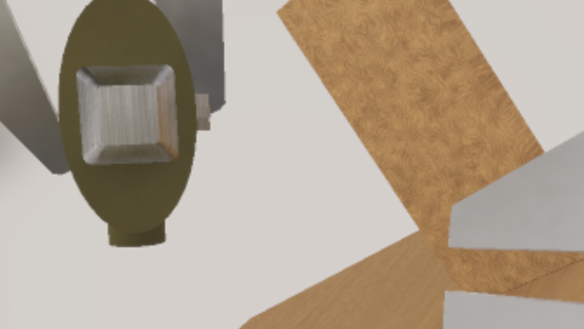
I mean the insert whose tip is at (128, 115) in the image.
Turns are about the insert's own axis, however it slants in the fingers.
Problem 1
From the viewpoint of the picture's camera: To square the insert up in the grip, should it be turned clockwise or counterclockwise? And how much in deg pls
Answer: counterclockwise, 20°
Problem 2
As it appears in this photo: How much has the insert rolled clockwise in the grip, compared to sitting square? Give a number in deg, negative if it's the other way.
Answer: 20
